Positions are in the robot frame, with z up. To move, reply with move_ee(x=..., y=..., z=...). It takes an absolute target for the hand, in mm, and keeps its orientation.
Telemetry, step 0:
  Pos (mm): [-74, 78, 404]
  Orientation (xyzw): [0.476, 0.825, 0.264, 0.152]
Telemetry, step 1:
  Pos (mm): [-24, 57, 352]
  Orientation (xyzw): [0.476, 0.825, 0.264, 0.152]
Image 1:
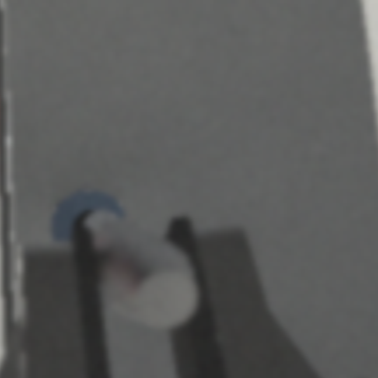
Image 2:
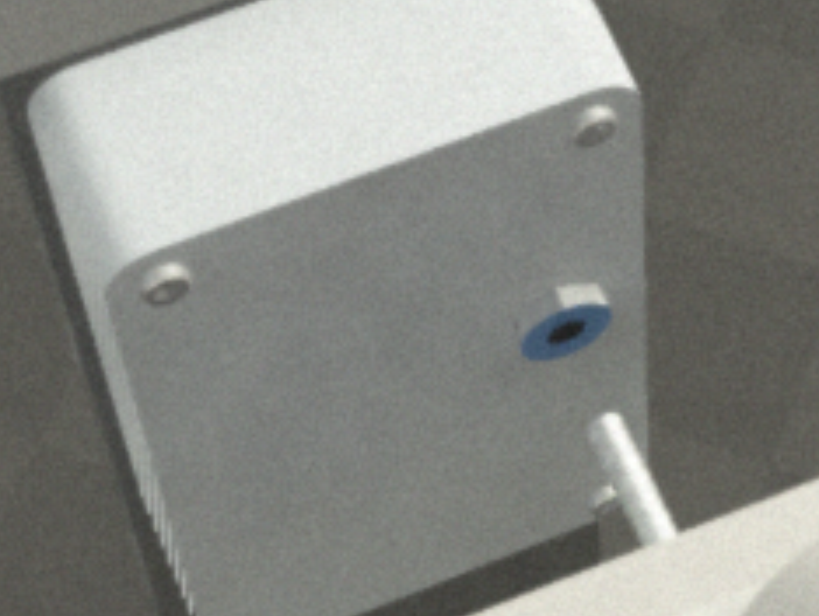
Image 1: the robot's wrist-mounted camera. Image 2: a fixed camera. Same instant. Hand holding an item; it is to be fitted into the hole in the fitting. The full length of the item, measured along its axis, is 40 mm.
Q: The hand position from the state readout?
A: [-24, 57, 352]
